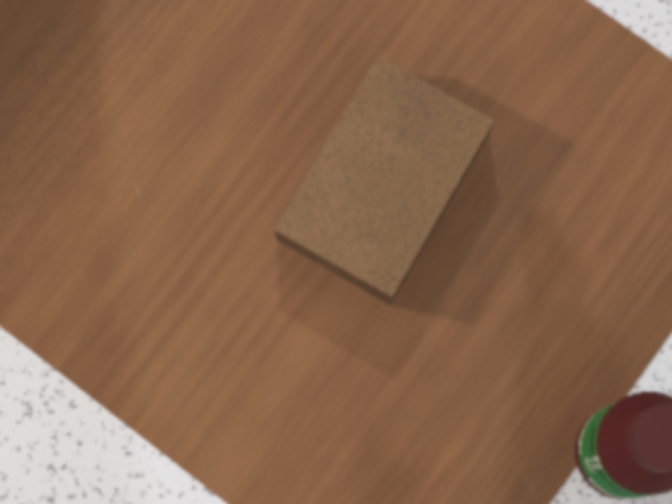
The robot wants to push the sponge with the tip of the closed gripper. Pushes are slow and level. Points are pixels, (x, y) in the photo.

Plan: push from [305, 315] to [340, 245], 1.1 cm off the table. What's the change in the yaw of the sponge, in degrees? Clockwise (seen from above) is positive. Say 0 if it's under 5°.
0
